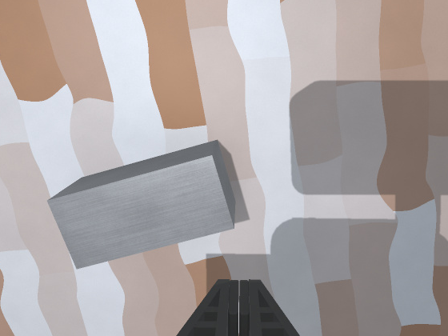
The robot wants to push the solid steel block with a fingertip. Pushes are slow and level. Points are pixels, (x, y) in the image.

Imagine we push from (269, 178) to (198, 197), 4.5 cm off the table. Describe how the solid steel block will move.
It slides along with almost no turn.
